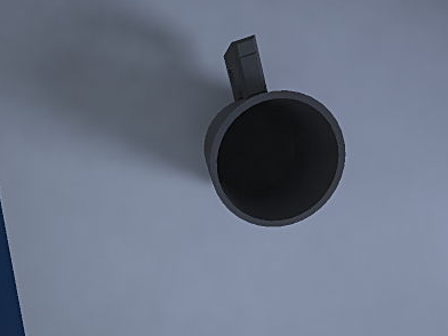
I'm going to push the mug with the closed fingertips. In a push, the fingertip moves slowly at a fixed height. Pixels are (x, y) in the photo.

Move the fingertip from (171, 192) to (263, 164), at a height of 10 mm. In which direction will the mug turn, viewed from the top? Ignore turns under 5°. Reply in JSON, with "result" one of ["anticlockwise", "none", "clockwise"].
{"result": "anticlockwise"}
